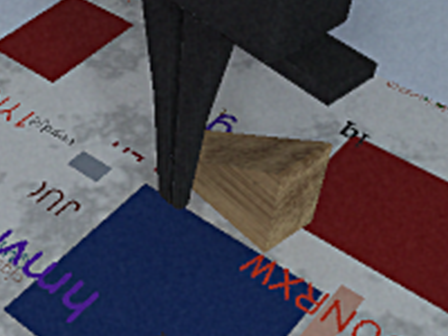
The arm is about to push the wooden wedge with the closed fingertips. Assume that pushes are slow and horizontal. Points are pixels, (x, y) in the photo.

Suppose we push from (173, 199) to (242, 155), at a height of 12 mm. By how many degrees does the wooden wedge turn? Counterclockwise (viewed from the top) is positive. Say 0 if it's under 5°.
-41
